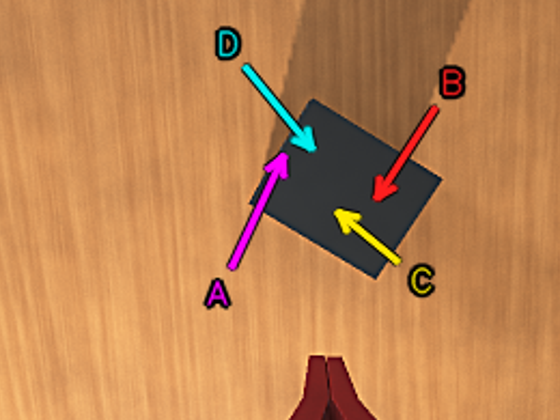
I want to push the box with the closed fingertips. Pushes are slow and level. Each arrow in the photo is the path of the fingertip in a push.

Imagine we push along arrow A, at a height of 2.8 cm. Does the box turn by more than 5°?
Yes
